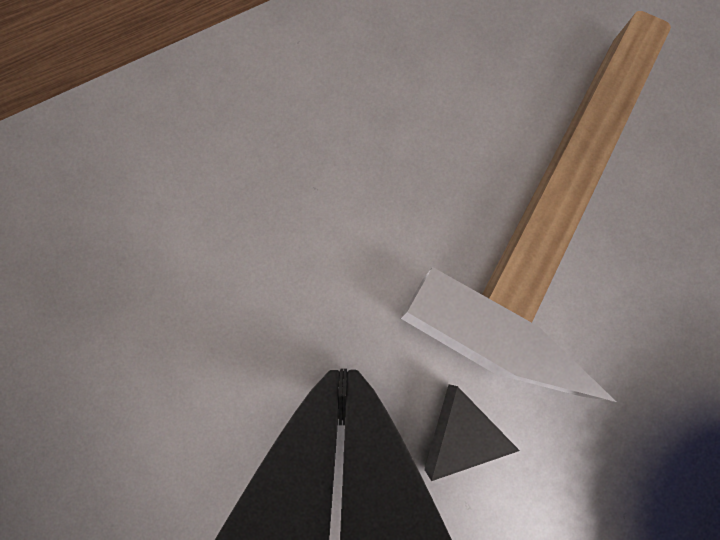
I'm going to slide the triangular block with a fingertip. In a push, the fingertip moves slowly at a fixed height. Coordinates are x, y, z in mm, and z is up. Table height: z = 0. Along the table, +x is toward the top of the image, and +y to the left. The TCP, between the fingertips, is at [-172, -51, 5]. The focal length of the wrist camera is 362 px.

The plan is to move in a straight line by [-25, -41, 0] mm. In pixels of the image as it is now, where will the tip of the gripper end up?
[446, 447]

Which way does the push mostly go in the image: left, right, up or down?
right

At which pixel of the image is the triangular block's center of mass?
[464, 434]

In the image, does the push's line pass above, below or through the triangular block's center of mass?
Below it

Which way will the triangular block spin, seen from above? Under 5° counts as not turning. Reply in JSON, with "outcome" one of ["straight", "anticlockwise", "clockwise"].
{"outcome": "anticlockwise"}
